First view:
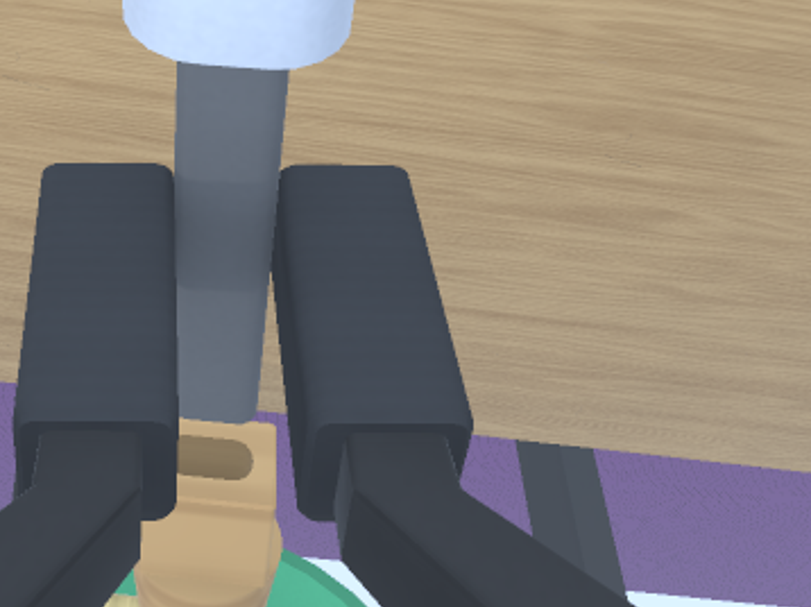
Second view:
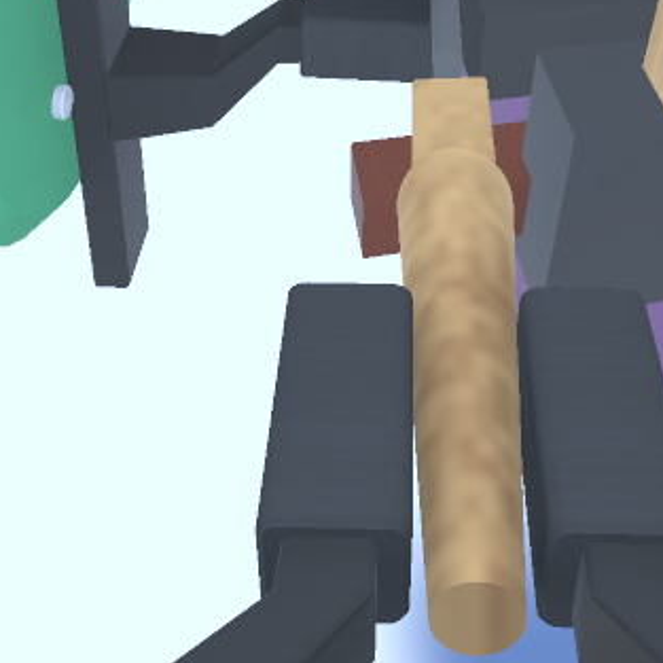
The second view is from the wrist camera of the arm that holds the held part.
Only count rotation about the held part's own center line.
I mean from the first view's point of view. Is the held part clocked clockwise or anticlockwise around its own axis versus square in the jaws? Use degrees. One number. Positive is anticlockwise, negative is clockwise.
-4

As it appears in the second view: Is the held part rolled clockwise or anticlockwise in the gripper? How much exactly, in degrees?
anticlockwise, 4°

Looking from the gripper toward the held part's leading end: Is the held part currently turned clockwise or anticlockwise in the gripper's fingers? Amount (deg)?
anticlockwise, 4°

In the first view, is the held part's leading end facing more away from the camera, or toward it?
toward
